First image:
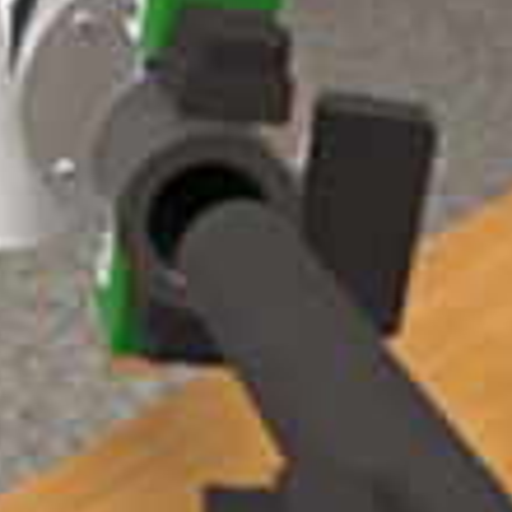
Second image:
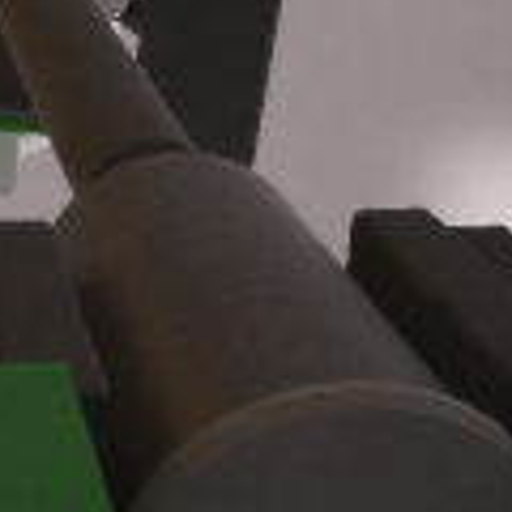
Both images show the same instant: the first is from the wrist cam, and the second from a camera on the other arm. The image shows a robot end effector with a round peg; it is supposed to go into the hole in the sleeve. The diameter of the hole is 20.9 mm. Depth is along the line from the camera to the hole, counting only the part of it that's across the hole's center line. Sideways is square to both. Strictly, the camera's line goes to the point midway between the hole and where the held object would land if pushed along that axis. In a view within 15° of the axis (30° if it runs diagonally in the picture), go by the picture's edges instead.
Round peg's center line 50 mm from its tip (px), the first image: x=368, y=447
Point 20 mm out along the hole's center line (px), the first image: x=232, y=269
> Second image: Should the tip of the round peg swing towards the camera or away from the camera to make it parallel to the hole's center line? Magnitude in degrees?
Towards, 8 deg
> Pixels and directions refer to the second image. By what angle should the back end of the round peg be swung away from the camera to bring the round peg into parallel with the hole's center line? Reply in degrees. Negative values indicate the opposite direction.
8
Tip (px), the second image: x=147, y=197
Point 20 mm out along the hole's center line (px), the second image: x=130, y=200
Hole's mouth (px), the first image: x=210, y=224
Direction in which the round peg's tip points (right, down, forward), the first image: [-0.26, -0.41, 0.88]
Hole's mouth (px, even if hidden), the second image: x=171, y=277
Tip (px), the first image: x=235, y=256
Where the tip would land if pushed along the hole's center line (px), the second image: x=192, y=277
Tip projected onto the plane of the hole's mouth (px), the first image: x=212, y=211
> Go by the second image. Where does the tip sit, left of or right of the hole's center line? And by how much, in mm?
Right, 2 mm
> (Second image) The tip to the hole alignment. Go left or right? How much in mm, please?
Left, 2 mm
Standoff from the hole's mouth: 21 mm
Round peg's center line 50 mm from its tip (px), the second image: x=59, y=39
